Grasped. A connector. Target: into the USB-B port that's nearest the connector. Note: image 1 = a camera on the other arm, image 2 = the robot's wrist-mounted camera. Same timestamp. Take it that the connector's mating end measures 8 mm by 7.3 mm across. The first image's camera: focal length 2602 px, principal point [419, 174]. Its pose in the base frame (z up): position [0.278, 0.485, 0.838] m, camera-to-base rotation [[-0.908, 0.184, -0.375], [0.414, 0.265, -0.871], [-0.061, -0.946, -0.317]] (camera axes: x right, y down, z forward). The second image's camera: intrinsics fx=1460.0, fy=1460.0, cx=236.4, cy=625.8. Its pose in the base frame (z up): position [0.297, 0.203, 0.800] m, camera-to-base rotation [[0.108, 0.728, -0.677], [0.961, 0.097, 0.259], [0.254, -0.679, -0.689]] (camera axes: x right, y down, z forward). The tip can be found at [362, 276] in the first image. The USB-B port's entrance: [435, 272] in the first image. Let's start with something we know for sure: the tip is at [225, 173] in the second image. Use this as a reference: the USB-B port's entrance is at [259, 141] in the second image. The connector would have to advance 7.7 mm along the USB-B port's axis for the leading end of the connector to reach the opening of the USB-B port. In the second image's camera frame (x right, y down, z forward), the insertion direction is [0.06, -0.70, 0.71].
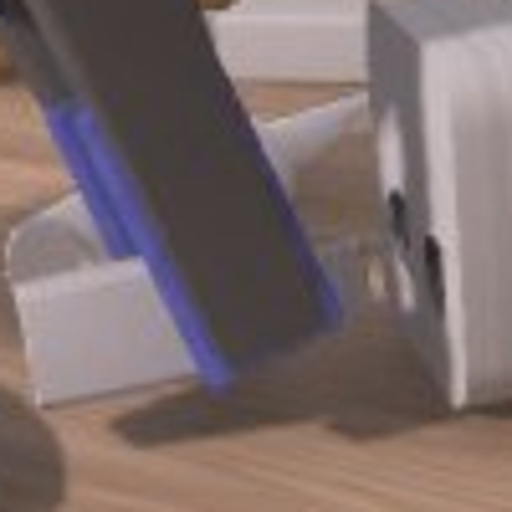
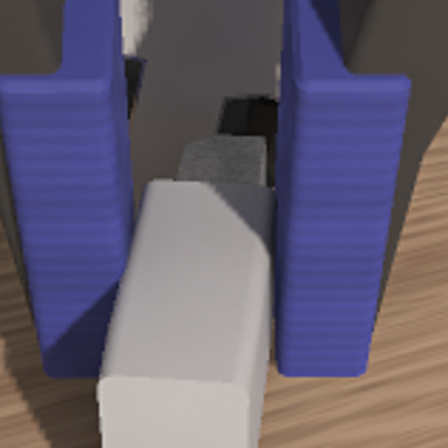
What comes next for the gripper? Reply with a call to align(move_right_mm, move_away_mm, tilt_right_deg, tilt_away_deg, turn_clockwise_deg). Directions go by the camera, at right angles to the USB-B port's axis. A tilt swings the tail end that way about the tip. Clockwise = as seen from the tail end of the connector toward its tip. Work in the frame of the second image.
align(2.8, 0.2, 1, -4, 14)
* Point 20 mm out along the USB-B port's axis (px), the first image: [259, 298]
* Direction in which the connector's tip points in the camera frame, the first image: [0.96, -0.20, 0.18]
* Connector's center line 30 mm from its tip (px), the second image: [187, 381]
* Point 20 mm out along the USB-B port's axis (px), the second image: [248, 249]
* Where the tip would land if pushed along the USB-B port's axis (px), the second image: [230, 135]
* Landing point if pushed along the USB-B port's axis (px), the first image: [428, 266]
